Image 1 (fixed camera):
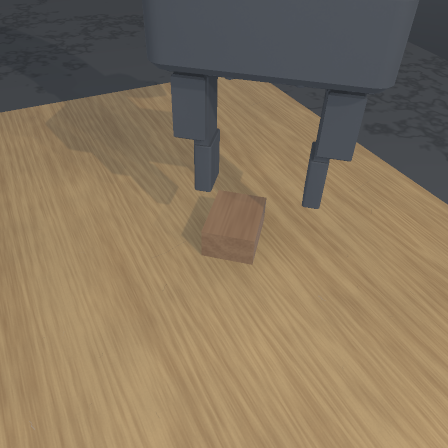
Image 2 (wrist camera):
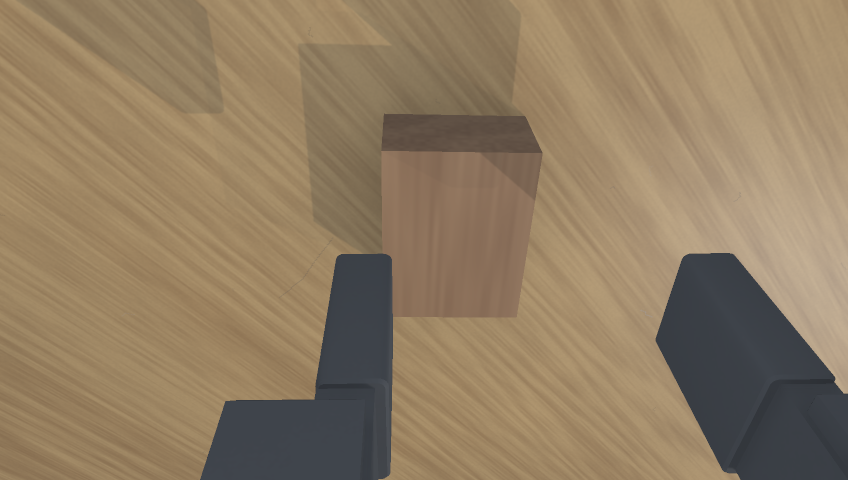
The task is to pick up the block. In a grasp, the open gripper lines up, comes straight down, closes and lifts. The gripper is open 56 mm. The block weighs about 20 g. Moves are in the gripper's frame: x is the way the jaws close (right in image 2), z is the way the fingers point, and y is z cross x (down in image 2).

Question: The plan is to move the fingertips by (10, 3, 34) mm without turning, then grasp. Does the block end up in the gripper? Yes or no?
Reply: No

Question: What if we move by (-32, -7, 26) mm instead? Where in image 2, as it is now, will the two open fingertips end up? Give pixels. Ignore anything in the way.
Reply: (255, 205) and (498, 206)

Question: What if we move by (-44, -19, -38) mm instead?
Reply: (32, 381) and (481, 376)

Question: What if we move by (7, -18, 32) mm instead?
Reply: (425, 149) and (665, 150)

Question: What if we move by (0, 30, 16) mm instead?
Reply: (394, 349) and (613, 347)

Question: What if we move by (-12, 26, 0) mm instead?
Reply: (340, 390) and (587, 387)

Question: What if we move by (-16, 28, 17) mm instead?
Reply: (331, 344) and (553, 343)

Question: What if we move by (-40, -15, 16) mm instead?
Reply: (199, 197) and (468, 198)
